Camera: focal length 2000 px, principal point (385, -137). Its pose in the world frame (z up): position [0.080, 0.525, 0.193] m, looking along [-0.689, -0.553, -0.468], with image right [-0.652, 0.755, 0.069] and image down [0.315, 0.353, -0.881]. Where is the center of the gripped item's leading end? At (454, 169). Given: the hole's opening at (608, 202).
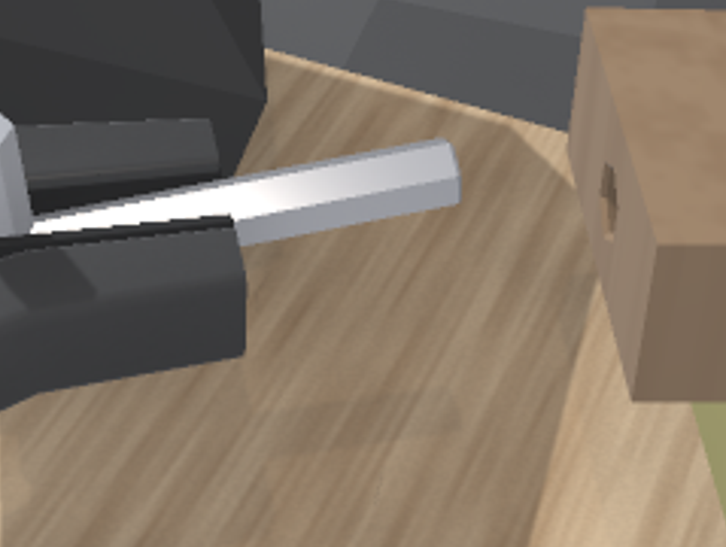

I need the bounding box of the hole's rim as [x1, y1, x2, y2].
[601, 168, 615, 236]
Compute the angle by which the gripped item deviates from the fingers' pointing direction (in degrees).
7°
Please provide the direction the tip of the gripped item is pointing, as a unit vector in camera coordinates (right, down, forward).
[0.97, -0.17, 0.15]
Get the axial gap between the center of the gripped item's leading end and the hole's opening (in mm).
18 mm
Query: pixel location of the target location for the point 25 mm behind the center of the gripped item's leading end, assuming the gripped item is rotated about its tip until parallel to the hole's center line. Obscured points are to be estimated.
(234, 167)
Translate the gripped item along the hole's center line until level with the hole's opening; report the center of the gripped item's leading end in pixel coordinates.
(612, 171)
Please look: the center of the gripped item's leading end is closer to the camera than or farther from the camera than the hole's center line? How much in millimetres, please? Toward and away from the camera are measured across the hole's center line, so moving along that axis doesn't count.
Closer, 2 mm
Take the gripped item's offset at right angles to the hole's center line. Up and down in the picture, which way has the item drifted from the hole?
Up
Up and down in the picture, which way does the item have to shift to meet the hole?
Down
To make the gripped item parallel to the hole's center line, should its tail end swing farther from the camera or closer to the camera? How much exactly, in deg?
Farther, 2°
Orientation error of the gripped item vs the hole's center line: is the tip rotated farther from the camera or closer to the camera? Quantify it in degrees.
Farther, 2°
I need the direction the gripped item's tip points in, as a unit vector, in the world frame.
[-0.79, 0.59, 0.14]
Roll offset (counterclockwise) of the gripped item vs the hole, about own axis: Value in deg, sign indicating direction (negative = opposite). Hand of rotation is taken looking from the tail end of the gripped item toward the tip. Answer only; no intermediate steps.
-3
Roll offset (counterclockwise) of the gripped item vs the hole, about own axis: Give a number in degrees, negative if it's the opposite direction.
-3
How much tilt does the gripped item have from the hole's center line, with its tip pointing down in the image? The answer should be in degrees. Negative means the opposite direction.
-11
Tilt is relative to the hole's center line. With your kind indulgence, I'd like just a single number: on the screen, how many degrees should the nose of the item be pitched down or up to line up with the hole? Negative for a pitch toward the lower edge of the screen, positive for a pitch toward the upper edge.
-11°
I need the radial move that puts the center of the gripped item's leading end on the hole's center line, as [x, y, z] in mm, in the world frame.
[0.1, 0.1, -4.3]
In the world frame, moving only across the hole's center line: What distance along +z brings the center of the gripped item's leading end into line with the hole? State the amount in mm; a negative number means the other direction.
-4
